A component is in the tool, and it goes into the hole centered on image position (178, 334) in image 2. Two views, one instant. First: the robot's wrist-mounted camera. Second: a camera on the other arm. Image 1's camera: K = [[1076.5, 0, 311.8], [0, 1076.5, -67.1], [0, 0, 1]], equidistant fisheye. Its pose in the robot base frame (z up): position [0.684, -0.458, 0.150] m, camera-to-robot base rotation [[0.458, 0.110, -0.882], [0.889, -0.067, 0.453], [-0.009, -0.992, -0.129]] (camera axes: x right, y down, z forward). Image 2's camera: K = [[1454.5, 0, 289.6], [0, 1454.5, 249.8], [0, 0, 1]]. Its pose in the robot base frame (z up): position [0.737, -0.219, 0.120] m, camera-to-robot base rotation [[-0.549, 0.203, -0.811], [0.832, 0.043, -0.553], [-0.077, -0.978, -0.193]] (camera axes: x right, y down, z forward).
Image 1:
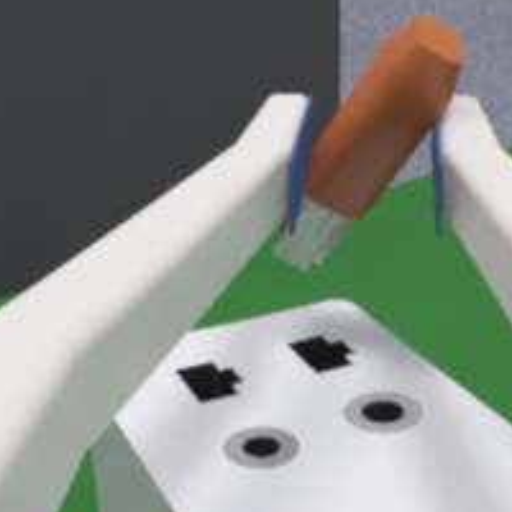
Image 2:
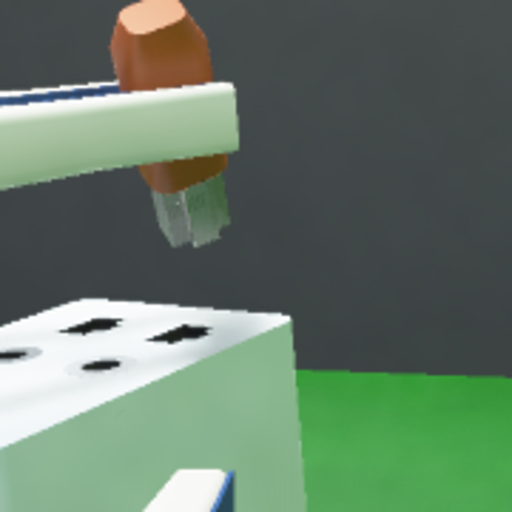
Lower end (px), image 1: (294, 242)
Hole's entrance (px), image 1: (319, 354)
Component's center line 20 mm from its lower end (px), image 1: (350, 166)
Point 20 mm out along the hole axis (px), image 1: (318, 251)
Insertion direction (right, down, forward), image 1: [0.01, 0.99, 0.13]
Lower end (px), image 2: (195, 225)
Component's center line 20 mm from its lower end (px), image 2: (178, 145)
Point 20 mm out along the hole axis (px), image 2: (168, 226)
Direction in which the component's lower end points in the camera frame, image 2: [0.10, 0.69, 0.71]
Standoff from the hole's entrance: 18 mm
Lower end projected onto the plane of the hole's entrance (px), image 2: (204, 322)
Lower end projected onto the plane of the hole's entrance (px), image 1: (295, 334)

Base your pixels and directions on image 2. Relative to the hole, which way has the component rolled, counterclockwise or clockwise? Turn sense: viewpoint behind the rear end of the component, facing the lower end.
Clockwise

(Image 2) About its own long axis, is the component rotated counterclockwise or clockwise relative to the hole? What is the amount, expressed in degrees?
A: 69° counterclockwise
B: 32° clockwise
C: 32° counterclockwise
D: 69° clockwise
B

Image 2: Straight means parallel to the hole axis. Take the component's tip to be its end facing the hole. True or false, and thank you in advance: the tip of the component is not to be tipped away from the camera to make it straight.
True

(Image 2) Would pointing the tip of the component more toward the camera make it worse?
No

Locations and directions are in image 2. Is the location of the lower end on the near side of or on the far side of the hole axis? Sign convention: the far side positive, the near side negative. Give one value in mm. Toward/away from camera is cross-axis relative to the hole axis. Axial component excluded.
+7

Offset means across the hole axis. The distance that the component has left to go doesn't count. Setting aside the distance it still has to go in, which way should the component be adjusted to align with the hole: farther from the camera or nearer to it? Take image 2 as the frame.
Nearer

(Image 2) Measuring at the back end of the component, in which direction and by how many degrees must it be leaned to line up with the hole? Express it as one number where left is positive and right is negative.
-5°

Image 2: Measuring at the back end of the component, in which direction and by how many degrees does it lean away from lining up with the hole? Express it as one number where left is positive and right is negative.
+5°

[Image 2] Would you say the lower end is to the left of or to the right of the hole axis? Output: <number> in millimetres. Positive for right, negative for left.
+5

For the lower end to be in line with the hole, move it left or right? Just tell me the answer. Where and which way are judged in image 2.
Left

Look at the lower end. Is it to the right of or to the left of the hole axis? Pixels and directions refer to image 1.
Left

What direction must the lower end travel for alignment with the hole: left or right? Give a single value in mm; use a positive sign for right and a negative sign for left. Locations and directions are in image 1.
+4

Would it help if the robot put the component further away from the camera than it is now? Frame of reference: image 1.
No

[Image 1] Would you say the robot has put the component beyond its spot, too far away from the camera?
Yes
